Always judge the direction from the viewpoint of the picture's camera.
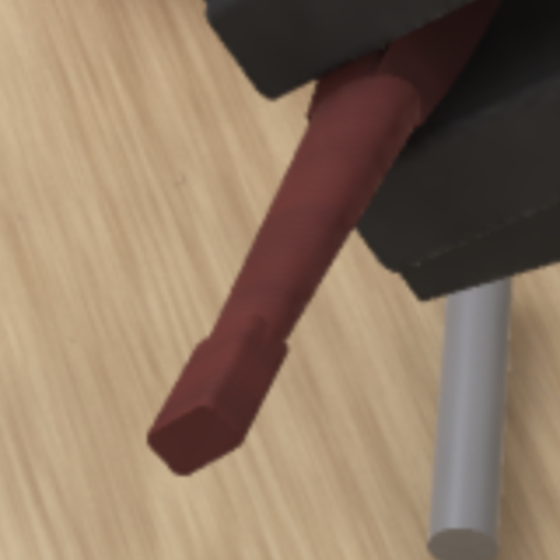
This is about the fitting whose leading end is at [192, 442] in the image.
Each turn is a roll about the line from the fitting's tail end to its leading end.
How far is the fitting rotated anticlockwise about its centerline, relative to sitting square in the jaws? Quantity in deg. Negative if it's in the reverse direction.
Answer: 7
